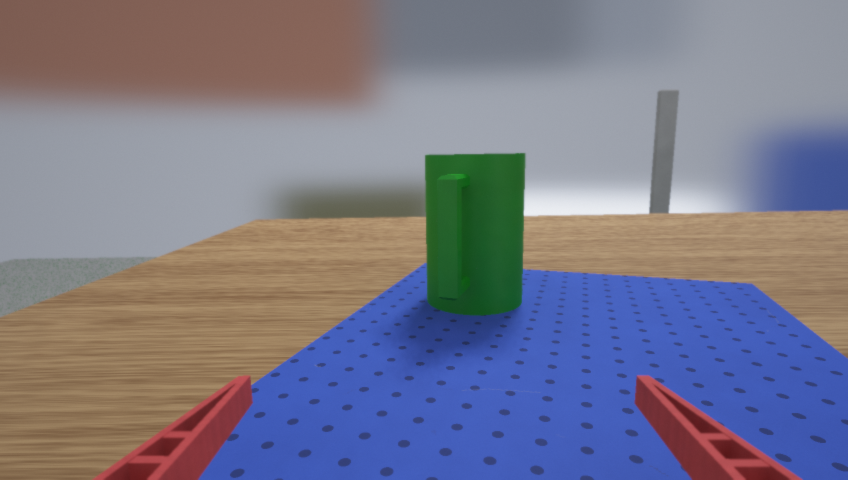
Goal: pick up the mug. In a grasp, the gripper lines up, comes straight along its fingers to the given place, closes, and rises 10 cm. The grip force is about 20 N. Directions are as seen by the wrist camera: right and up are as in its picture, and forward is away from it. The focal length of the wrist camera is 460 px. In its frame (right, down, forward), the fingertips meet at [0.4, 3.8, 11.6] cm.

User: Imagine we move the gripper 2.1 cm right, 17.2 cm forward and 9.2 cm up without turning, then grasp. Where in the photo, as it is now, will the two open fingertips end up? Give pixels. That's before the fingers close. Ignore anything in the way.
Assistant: [387, 154] and [542, 152]

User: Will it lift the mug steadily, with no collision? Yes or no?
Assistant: No
